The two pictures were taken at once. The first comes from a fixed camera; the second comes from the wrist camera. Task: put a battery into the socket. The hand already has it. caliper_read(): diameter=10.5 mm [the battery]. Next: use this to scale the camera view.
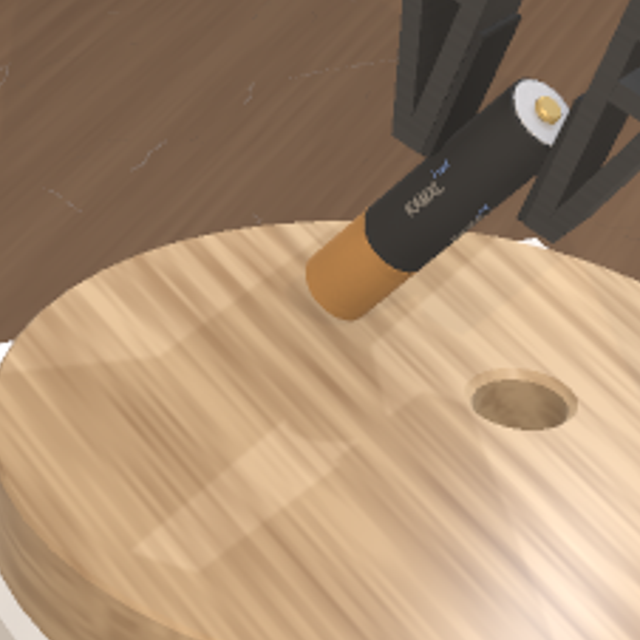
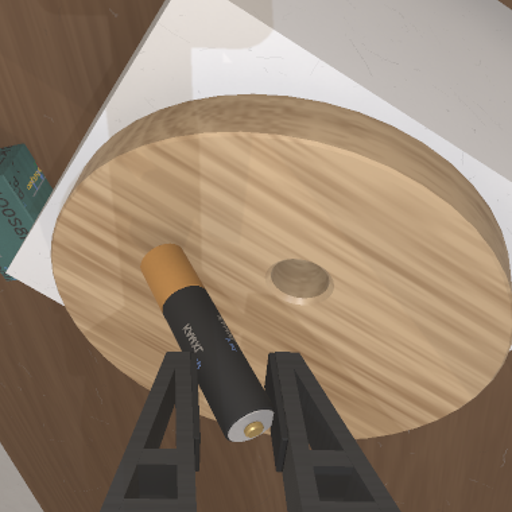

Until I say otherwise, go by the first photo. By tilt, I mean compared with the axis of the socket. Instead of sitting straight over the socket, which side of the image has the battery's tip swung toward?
Left
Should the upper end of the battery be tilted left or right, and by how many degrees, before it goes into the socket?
Left, 33 degrees
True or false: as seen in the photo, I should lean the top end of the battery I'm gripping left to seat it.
True
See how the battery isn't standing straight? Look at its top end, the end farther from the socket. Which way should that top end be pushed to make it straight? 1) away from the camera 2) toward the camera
1
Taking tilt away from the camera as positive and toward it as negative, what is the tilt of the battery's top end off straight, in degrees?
-19°
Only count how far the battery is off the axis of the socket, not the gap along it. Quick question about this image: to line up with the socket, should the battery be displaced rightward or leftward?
It should be displaced rightward.
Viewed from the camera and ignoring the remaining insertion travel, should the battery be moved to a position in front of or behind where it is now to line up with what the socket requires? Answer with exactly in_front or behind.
in_front
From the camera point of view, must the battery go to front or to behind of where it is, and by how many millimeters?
To front, 16 mm
